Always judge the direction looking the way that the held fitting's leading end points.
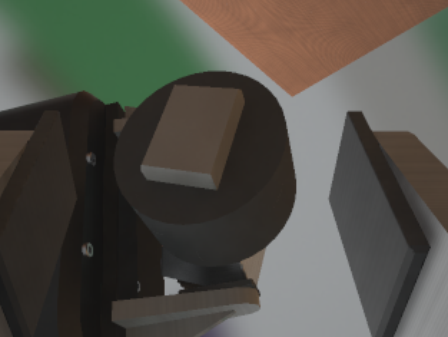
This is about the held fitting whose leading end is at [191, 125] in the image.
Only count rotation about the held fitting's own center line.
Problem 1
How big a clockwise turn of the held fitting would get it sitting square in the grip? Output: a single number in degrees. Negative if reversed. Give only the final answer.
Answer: 22
